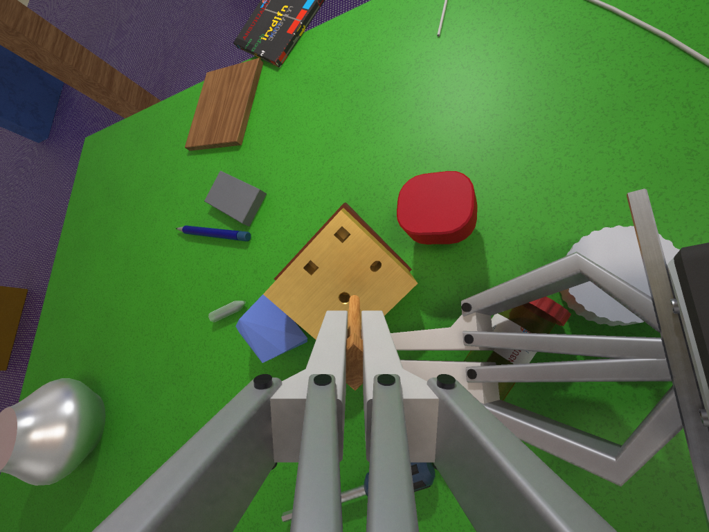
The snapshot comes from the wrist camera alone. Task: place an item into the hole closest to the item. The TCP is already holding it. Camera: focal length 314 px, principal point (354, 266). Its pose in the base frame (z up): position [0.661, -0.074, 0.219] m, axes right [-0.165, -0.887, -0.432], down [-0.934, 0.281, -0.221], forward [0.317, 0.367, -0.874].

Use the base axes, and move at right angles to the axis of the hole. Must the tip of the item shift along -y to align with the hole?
no
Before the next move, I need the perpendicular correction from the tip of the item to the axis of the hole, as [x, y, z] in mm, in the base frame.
[-2.1, 6.9, 1.2]
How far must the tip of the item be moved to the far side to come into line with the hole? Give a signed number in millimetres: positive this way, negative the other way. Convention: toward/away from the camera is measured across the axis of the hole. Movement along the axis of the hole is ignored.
4.2
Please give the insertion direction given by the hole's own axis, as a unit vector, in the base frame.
[0.51, 0.29, -0.81]
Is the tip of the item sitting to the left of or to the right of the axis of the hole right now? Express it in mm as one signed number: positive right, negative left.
6.0
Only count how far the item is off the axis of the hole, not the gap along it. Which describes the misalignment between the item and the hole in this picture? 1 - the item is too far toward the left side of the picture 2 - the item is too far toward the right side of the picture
2
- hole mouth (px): (344, 298)
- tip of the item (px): (354, 300)
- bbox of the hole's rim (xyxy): [338, 292, 349, 303]
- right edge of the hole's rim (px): (349, 298)
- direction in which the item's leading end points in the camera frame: [0.00, -0.22, 0.98]
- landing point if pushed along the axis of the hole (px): (354, 292)
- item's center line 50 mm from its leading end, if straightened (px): (353, 338)
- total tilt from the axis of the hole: 0 deg
